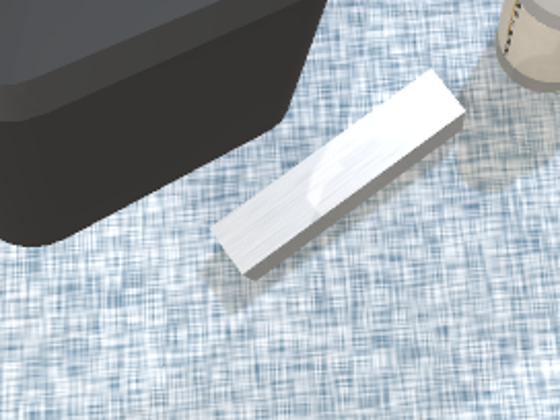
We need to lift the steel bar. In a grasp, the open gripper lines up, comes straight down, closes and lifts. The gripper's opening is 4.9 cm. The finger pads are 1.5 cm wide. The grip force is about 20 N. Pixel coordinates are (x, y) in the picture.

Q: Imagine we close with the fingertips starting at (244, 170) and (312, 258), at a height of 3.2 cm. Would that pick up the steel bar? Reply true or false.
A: false
